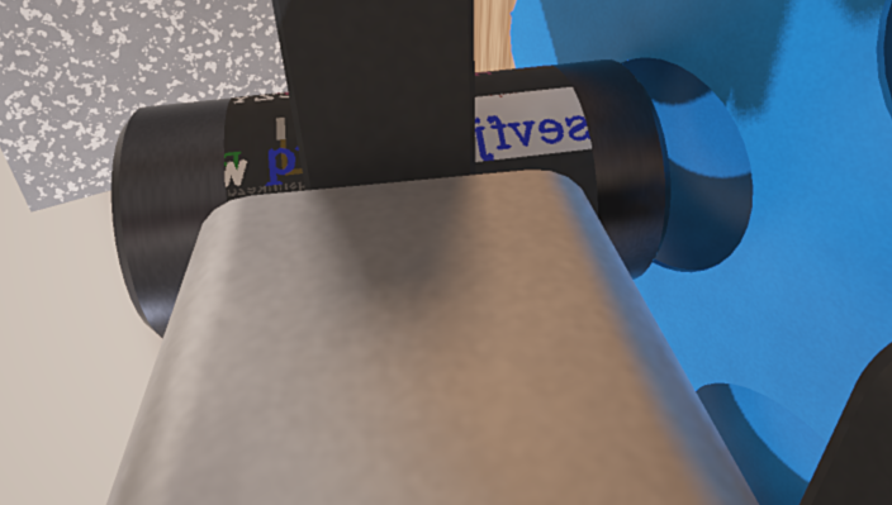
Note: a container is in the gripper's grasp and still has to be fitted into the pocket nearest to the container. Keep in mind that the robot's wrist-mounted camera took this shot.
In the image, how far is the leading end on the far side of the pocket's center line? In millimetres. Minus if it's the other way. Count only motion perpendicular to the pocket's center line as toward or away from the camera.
0.4

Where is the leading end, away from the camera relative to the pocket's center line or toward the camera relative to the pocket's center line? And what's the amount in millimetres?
away, 0.4 mm

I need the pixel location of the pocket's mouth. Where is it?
[654, 167]

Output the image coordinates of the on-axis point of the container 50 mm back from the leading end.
[364, 199]

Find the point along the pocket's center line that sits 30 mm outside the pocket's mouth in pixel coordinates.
[529, 213]

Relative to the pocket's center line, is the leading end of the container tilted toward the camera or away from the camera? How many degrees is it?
toward, 15°

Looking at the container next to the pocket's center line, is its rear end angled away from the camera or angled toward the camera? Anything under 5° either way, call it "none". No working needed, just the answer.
away

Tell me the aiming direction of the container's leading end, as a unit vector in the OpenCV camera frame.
[0.99, -0.12, 0.08]

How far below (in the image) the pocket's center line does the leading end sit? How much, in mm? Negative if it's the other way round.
-1.9

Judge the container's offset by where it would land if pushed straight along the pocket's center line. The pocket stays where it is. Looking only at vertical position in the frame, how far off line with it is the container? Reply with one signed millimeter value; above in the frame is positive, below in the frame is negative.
+1.9 mm

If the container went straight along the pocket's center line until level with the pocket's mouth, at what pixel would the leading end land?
[649, 159]

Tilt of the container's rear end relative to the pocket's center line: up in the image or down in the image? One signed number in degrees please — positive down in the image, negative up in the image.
-13

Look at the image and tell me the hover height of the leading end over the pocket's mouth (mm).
7.4 mm

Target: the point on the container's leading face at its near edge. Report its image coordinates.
[666, 145]

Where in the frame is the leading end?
[620, 169]
